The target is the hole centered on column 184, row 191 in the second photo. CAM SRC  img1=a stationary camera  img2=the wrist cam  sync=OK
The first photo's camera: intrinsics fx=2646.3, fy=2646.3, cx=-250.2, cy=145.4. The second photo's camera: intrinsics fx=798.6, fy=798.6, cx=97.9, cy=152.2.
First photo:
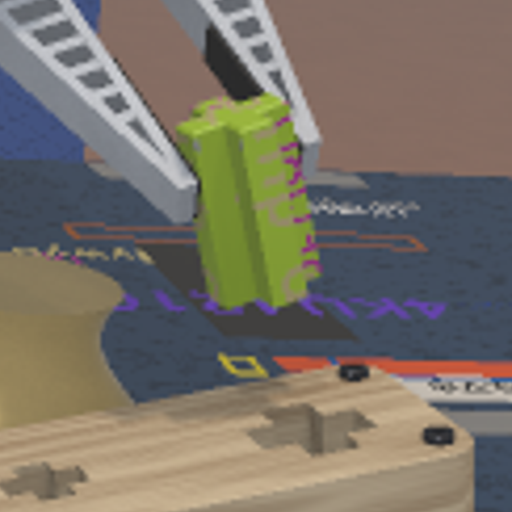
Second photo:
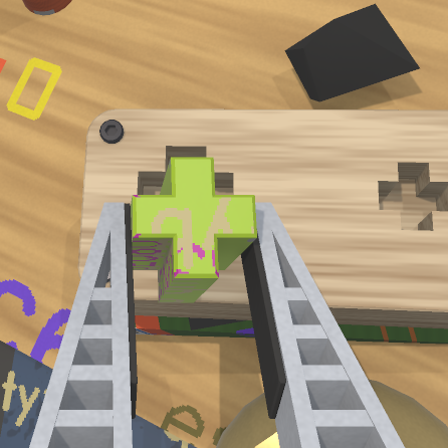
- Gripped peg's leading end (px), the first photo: (266, 289)
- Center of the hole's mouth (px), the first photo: (310, 429)
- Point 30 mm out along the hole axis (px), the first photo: (303, 250)
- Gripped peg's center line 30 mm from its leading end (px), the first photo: (232, 117)
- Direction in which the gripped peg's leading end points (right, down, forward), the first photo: [0.24, 0.92, 0.31]
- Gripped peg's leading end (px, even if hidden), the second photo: (174, 253)
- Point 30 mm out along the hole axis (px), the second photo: (177, 145)
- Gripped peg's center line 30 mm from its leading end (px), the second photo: (193, 216)
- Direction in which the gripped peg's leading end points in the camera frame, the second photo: [0.00, 0.29, 0.96]
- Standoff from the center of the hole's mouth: 18.1 mm
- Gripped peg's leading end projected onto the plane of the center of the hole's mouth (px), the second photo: (179, 270)
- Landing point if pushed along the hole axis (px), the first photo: (270, 393)
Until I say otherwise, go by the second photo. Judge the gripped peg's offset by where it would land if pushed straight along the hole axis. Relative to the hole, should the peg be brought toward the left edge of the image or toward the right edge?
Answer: It should be brought toward the right edge.
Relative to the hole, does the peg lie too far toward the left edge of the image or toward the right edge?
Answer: It lies too far toward the left edge.
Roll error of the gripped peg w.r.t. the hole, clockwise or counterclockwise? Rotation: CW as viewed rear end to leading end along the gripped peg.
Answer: Counterclockwise
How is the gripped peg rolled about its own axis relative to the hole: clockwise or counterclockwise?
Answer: Counterclockwise
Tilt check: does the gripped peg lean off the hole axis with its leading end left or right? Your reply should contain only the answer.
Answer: Left
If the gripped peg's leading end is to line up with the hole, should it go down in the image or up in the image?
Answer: Up
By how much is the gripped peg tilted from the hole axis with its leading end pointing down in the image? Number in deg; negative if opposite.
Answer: -1
